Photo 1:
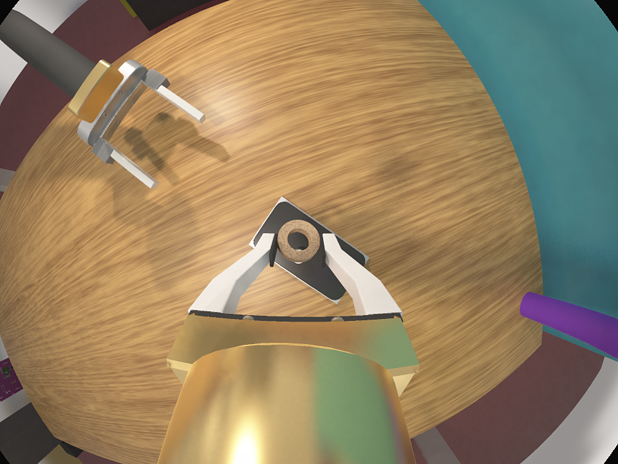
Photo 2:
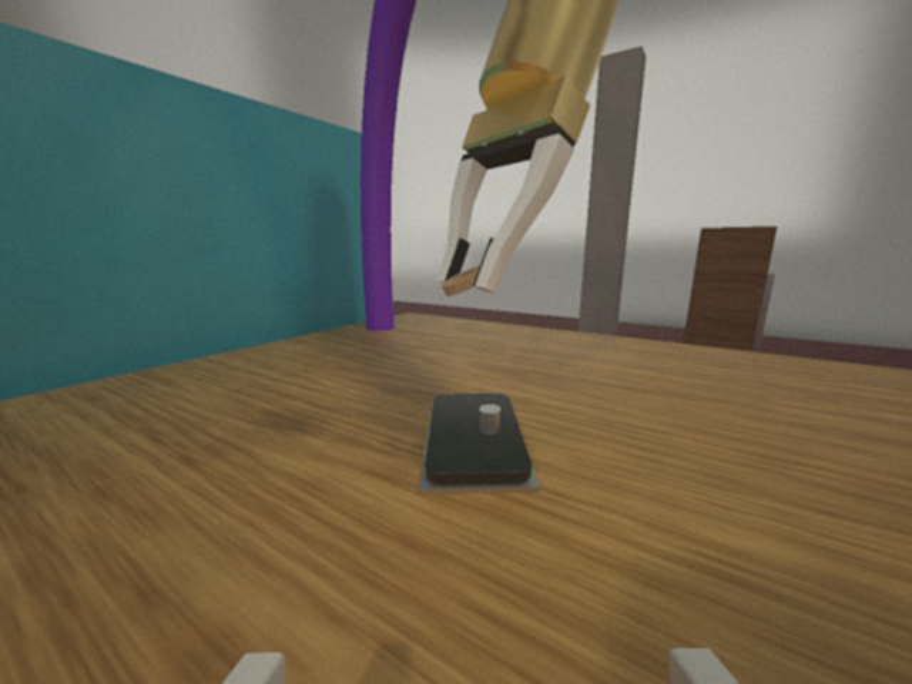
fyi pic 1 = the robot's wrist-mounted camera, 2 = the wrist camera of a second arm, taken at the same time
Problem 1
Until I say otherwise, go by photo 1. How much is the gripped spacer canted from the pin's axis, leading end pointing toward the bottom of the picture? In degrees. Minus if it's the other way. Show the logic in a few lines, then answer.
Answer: Leading end at (297, 242)
10 mm back along its center line: (299, 237)
If it were straight, that would be at (297, 243)
The difference has a component of 5.4 px toward the top of the picture
At about 1.44 px/mm, that's 5.4 / 1.44 = 3.8 mm
Its back end leans asin(3.8 / 10) = 22° that way, so its leading end points toward the bottom of the picture
Final answer: 22
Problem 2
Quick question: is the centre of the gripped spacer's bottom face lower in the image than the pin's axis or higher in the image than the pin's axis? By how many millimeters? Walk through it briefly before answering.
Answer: Leading end at (297, 242), pin at (298, 256)
Gap along the axis ≈ 90.9 mm
Pushed straight on, it lands at (299, 239)
Its miss has a component of 17.4 px toward the top of the picture
Scale that way ≈ 0.89 px/mm
Offset = 17.4 / 0.89 = 19.6 mm
Final answer: 19.6 mm higher
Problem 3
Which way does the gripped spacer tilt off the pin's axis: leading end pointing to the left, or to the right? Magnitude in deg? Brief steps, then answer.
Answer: Leading end at (297, 242)
10 mm back along its center line: (299, 237)
If it were straight, that would be at (297, 243)
The difference has a component of 2.5 px to the right
At about 1.44 px/mm, that's 2.5 / 1.44 = 1.7 mm
Its back end leans asin(1.7 / 10) = 10° that way, so its leading end points to the left
Final answer: 10° left
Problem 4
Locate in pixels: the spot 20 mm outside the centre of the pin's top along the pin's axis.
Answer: (298, 258)
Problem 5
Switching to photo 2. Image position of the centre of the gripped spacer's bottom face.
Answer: (467, 285)
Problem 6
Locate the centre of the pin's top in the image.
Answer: (489, 408)
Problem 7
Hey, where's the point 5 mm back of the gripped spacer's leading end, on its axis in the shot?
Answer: (464, 278)
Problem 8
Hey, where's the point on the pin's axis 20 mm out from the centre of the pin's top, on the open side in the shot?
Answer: (490, 383)
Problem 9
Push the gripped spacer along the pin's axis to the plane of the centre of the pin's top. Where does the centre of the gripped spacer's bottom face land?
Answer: (467, 415)
